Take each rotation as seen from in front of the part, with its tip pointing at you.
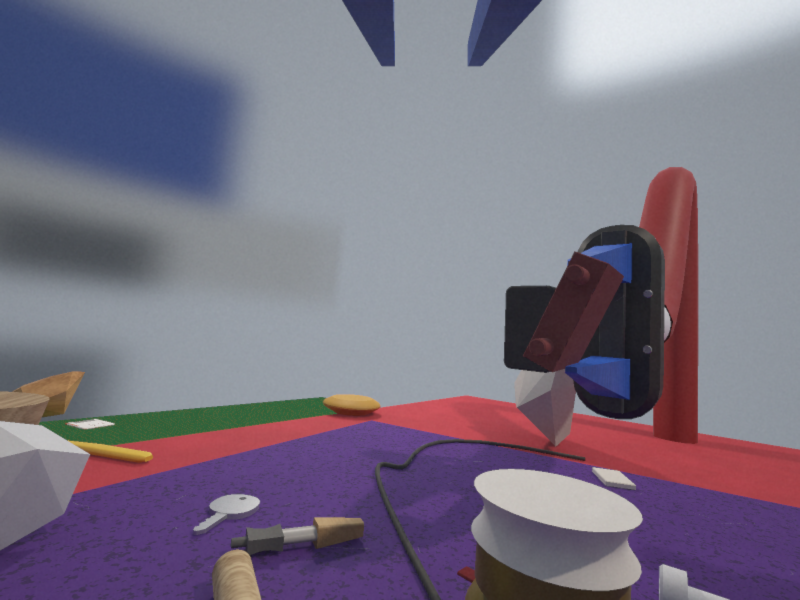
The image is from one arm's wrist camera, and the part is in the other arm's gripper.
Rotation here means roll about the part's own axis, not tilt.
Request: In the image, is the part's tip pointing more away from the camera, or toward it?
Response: toward
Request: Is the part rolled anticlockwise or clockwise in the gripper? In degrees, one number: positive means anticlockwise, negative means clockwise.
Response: -24
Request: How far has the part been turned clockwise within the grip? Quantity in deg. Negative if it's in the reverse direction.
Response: 24
